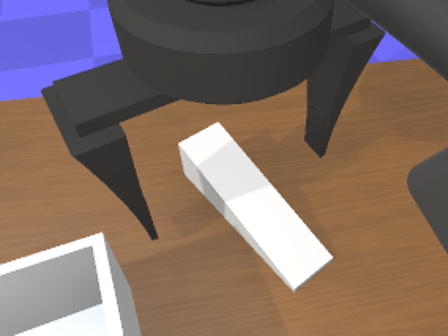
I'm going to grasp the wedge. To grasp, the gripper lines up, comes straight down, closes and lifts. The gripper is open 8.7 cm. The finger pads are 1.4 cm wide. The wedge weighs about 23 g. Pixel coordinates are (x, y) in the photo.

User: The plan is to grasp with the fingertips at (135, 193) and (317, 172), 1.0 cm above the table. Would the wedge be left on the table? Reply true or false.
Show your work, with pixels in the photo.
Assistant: Way in: clear.
The fingers overlap it by 1.1 cm from their tips.
Width at the pads: 3.5 cm
Once gripped, the pads press on it head-on.
Weight: about 23 g
Center of mass: (239, 190), 0.6 cm horizontally from the middle of where it's gripped
The pads can hold that.
Answer: false
